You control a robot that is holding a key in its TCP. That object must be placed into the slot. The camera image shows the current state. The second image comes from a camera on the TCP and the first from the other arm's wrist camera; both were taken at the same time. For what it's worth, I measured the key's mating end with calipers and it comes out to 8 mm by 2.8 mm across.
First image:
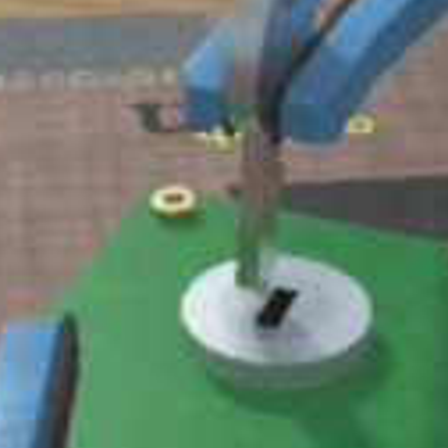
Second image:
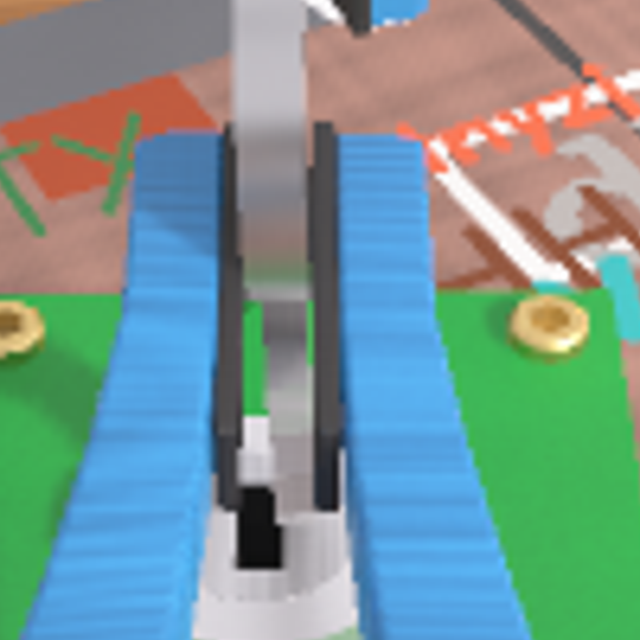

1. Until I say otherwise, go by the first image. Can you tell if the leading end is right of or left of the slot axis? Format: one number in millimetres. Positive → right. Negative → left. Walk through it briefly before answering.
Leading end at (256, 291), slot at (276, 307)
Gap along the axis ≈ 1.5 mm
Pushed straight in, it lands at (256, 302)
Its miss has a component of 20.2 px left
Scale that way ≈ 8.47 px/mm
Offset = 20.2 / 8.47 = 2.4 mm
Final answer: -2.4
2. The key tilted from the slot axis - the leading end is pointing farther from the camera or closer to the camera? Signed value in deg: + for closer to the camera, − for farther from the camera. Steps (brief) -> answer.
Leading end at (256, 291)
30 mm back along its center line: (270, 58)
If it were straight, that would be at (261, 58)
The difference has a component of 0.4 px closer to the camera
At about 4.11 px/mm, that's 0.4 / 4.11 = 0.1 mm
Its back end leans asin(0.1 / 30) = 0° that way
Final answer: 0
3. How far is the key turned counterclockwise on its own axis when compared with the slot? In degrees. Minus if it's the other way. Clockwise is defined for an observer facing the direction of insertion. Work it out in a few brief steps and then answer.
Across its leading end, its midline runs from (245, 288) to (267, 294)
Matched to the slot, that would run from (245, 288) to (267, 294)
So it's rolled about 0°
Final answer: 0
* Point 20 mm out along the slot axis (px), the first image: (281, 158)
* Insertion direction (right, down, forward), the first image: [-0.03, 0.83, 0.55]
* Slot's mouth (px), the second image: (259, 526)
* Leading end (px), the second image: (297, 512)
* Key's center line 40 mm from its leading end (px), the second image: (268, 26)
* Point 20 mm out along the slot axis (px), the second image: (252, 305)
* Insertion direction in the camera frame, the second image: [0.02, 0.82, 0.57]
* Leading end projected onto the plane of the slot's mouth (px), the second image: (297, 527)
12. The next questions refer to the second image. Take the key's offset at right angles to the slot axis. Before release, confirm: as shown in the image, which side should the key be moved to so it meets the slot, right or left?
Left
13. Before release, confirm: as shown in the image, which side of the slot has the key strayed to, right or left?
Right
